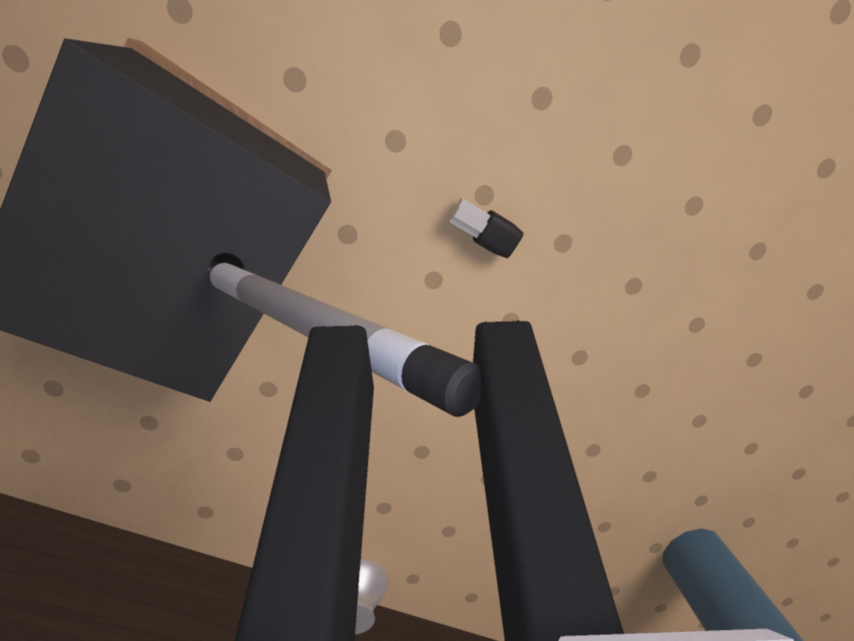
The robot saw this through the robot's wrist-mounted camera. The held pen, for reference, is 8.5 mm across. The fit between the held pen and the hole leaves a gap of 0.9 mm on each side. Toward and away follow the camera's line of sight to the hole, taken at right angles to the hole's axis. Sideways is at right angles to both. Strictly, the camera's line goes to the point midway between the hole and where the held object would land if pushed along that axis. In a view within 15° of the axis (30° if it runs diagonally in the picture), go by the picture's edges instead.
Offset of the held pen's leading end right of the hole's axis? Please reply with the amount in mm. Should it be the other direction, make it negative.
-4.7
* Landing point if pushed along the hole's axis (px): (209, 269)
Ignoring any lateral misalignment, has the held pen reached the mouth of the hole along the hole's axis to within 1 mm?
Yes
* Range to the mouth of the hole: 16.9 cm
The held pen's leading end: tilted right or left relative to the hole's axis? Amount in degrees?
Left, 19.4 deg
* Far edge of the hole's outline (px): (221, 281)
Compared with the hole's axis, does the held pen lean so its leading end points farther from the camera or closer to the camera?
Farther
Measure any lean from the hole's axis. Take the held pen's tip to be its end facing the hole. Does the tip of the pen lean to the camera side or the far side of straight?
It leans to the far side, by 22.7°.
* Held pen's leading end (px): (209, 269)
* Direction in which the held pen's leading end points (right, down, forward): [-0.66, -0.23, 0.71]
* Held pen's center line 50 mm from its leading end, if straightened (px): (173, 346)
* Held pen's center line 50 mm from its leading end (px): (271, 298)
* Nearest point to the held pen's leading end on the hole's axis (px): (226, 268)
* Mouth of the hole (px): (226, 268)
